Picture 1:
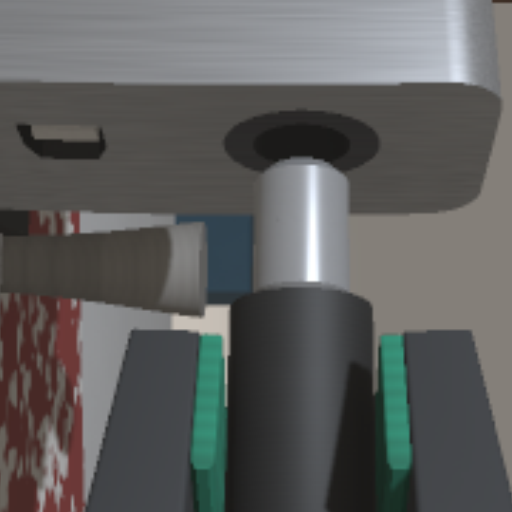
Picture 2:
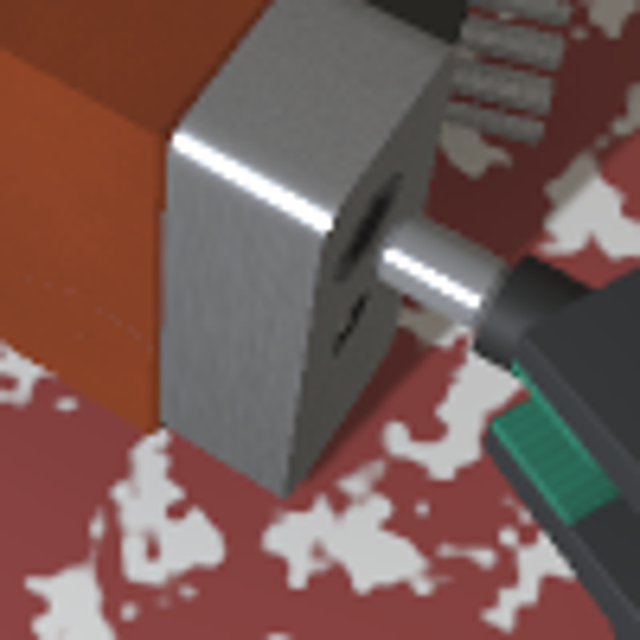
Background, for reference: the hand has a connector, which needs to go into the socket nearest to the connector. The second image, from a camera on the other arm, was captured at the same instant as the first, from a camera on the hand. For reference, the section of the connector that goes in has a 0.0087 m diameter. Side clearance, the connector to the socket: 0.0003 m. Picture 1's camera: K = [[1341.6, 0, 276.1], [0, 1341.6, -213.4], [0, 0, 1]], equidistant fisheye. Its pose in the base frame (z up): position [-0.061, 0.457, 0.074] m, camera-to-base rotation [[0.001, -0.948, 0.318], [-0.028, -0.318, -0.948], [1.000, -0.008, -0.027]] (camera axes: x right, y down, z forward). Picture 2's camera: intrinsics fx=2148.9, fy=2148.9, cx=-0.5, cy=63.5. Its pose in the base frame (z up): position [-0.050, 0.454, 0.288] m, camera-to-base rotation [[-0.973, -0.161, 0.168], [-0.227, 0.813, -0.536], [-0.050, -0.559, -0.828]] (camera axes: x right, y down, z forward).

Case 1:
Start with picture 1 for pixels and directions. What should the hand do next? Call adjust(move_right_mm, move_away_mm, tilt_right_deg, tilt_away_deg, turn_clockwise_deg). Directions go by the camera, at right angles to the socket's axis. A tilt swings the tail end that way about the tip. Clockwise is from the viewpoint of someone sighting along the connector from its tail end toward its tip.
adjust(0.0, 0.0, 0, 0, 0)
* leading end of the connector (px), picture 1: [301, 171]
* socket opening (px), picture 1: [301, 145]
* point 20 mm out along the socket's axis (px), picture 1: [301, 344]
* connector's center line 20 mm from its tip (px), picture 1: [301, 373]
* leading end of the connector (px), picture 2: [389, 240]
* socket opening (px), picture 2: [368, 229]
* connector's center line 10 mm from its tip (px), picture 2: [467, 284]
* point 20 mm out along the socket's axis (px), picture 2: [526, 316]
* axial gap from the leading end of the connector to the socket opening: 2.7 mm
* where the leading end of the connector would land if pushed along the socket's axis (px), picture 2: [368, 228]
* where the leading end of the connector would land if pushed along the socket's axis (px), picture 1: [301, 145]
